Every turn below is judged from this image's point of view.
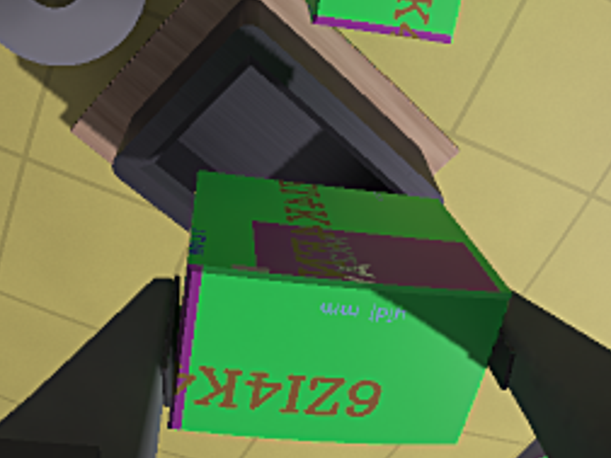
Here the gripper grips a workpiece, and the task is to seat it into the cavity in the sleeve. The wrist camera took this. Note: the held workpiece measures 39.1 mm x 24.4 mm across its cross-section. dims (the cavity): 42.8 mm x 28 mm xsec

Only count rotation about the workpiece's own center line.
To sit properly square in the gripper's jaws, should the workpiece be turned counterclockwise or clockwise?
counterclockwise
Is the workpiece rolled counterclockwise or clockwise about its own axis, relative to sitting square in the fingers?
clockwise
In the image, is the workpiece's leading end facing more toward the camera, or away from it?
away
